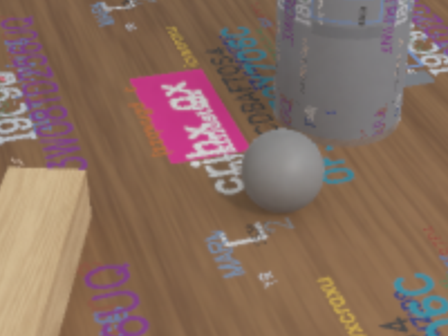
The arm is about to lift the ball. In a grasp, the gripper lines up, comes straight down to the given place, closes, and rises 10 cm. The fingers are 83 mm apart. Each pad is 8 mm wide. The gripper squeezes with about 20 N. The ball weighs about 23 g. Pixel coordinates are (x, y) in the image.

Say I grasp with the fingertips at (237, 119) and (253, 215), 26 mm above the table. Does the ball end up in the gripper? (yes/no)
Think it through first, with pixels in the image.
Way in: clear.
The fingers overlap it by 9 mm from their tips.
They only catch its edge, so the first finger pushes it aside.
Answer: no
